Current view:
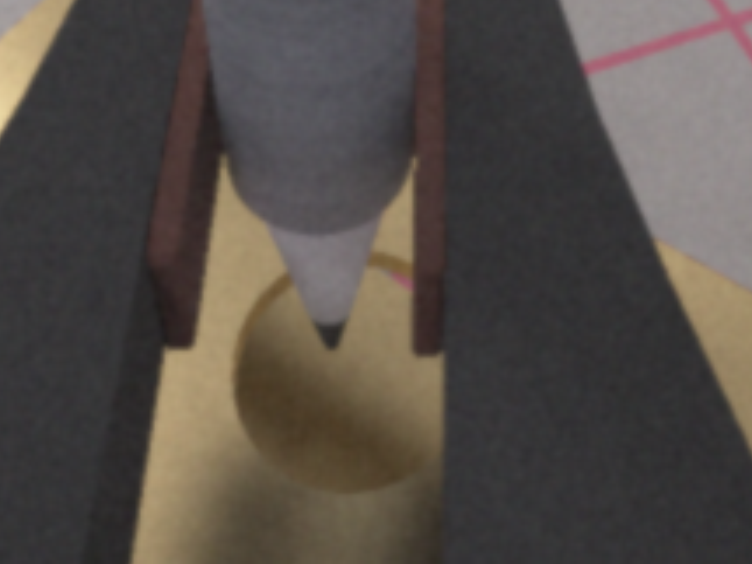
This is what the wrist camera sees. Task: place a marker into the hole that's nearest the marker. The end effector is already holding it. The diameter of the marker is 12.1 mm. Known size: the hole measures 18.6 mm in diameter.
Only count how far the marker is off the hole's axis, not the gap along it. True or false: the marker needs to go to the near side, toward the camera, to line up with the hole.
True
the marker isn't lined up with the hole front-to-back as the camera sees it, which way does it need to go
forward, toward the camera
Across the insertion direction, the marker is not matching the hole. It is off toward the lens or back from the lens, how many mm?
Back from the lens, 0.7 mm.
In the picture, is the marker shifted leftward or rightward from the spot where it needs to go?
It's shifted leftward.
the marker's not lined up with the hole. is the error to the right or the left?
to the left
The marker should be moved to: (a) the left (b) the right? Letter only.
b
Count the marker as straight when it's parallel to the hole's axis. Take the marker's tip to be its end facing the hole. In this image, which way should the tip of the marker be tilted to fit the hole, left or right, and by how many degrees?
Right, 2 degrees
